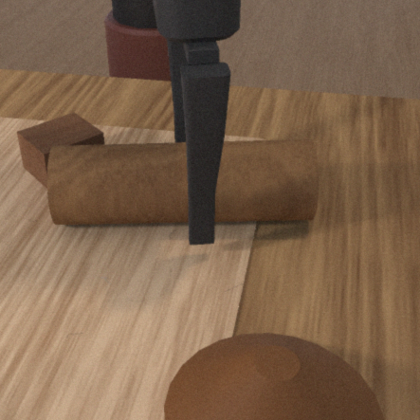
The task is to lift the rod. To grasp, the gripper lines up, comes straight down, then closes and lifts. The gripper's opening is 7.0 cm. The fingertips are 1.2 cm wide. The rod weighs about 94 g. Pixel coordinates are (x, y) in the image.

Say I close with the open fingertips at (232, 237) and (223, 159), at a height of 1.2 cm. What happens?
It's held firmly, and lifts cleanly.
